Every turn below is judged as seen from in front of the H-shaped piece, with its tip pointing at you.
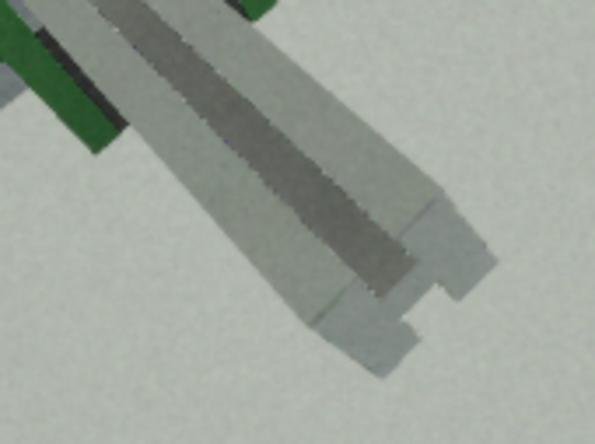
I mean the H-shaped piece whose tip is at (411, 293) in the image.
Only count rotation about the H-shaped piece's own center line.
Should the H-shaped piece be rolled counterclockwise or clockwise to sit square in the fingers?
clockwise
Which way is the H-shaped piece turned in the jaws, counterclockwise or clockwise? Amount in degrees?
counterclockwise, 8°
